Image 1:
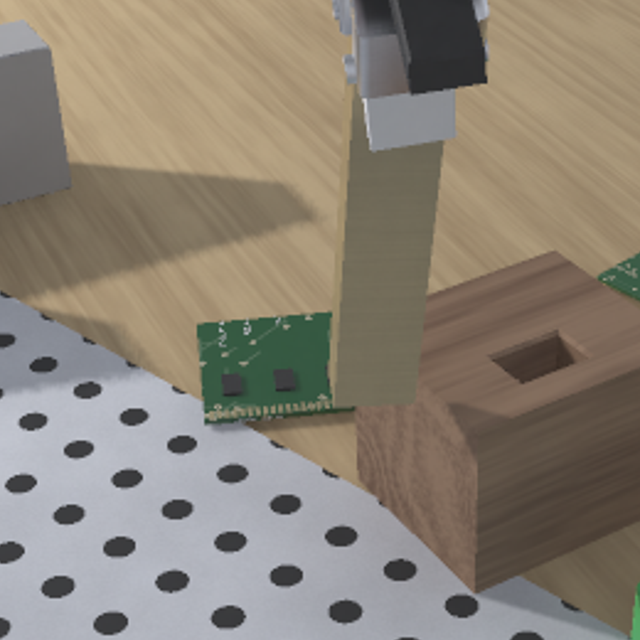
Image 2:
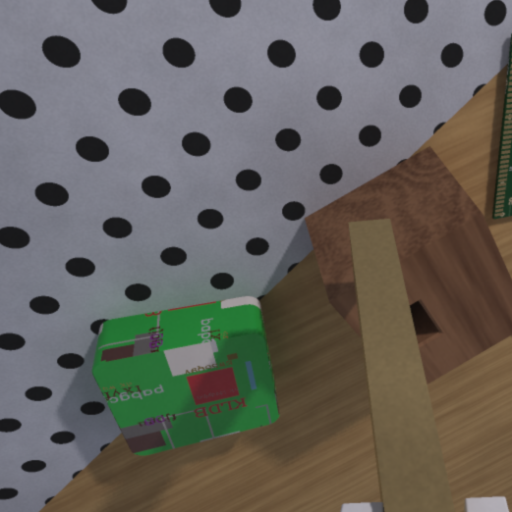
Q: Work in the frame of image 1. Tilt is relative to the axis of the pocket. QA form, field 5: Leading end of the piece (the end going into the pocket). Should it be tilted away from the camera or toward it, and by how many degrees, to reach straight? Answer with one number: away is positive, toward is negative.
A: -8°

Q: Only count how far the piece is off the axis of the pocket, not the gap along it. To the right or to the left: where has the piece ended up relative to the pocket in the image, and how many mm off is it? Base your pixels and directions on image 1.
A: To the left, 37 mm

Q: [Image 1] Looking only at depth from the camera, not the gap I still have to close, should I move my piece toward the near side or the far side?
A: Toward the far side.

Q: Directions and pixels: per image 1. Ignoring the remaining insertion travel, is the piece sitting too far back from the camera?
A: No.

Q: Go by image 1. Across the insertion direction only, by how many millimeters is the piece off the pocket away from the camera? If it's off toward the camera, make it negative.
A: -20 mm

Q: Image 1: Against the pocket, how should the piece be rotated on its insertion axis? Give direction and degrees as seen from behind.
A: Anticlockwise 24°

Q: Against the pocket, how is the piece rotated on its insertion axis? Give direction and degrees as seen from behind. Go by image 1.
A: Clockwise 24°

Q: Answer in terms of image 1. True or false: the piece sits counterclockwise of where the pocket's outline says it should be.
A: False.

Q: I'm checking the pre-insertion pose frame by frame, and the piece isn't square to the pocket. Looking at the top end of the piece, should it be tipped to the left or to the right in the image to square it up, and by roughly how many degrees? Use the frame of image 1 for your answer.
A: To the left, about 5°

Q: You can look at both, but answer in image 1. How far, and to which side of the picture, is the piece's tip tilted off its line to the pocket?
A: 5° to the left

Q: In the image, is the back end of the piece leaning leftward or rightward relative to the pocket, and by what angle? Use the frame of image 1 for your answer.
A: Rightward, 5°
